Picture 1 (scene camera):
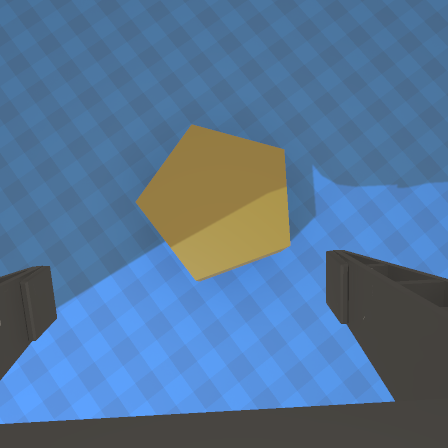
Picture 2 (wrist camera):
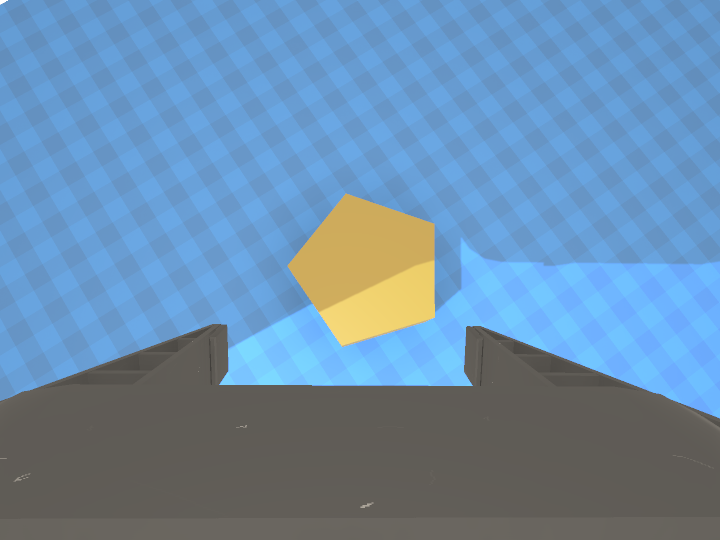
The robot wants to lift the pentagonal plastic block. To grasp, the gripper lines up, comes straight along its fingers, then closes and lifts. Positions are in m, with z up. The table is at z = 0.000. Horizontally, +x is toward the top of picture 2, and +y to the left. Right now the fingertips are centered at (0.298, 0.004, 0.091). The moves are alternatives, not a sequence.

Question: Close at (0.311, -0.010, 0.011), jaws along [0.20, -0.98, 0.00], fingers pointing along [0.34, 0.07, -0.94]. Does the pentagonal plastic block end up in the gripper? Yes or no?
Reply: Yes

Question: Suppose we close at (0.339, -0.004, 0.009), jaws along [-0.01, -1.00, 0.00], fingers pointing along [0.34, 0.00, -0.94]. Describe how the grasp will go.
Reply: It's held firmly, and lifts cleanly.

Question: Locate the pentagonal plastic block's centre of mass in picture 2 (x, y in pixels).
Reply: (367, 273)
